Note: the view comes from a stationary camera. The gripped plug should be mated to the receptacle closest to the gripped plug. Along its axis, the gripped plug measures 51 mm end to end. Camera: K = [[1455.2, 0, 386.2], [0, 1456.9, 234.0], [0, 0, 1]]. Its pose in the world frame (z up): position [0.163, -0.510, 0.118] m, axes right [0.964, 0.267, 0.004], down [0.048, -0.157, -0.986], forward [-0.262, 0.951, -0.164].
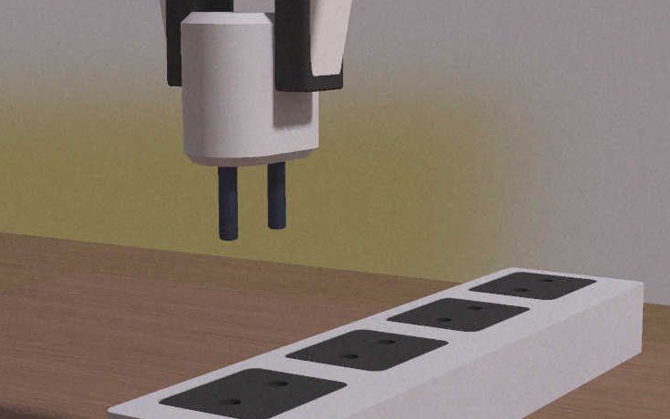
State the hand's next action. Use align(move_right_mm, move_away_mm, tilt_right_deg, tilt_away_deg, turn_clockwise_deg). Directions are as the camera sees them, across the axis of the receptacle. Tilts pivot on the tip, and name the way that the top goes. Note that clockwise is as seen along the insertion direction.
align(-0.2, -0.3, 0, 0, 0)
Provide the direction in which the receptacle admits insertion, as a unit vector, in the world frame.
[0.00, 0.00, -1.00]
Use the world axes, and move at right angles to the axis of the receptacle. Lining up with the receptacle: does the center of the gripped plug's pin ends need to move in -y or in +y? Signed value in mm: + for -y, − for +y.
0
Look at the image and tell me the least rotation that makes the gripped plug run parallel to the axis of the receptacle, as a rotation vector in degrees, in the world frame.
[0, 0, 0]
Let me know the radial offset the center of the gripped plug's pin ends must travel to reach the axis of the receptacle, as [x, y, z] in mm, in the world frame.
[-0.1, -0.3, 0.0]
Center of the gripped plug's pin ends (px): [253, 233]
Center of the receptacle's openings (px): [254, 392]
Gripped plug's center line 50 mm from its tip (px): [250, 18]
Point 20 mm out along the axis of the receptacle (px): [253, 310]
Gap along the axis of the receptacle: 38 mm
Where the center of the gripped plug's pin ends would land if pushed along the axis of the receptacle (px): [255, 392]
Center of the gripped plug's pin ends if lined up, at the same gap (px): [252, 234]
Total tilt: 0°
